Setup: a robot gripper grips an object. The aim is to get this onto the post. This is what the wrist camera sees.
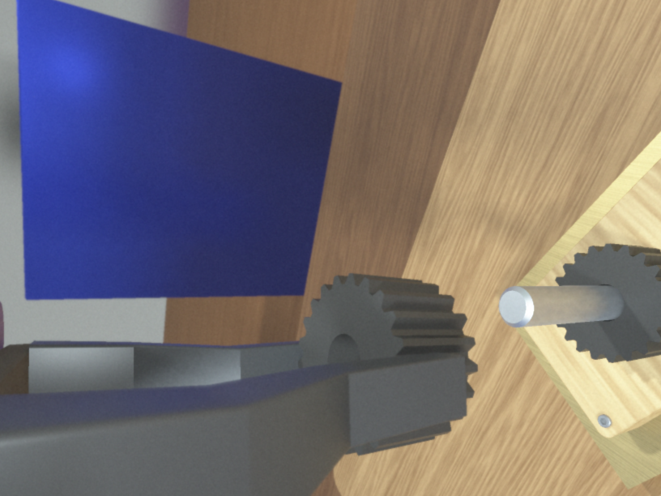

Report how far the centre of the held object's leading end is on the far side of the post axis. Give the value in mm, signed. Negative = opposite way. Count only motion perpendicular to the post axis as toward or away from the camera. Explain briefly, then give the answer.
Leading end at [413, 358], post at [512, 307]
Gap along the axis ≈ 28.2 mm
Pushed straight on, it lands at [491, 348]
Its miss has a component of 26.1 px farther from the camera
Scale that way ≈ 2.95 px/mm
Offset = 26.1 / 2.95 = 8.8 mm
Final answer: 8.8
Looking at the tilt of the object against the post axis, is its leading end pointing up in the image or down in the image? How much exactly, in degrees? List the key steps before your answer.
Leading end at [413, 358]
20 mm back along its center line: [347, 361]
If it were straight, that would be at [343, 366]
The difference has a component of 4.9 px up in the image
At about 4.64 px/mm, that's 4.9 / 4.64 = 1.1 mm
Its rear end leans asin(1.1 / 20) = 3° that way, so its leading end points down in the image
Final answer: down, 3°
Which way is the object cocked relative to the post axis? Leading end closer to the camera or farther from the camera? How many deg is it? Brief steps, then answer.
If it were straight, the object would be seen about 51° from end-on
It's seen about 45° from end-on
Its rear end leans 51 - 45 = 6° closer to the camera, so its leading end points farther from the camera
Final answer: farther, 6°
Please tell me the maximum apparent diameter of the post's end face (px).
33 px
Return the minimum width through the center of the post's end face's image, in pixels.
27 px
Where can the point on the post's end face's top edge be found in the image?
[510, 290]
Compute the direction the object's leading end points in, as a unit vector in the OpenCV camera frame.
[0.79, 0.07, 0.61]
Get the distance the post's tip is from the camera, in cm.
12.5 cm
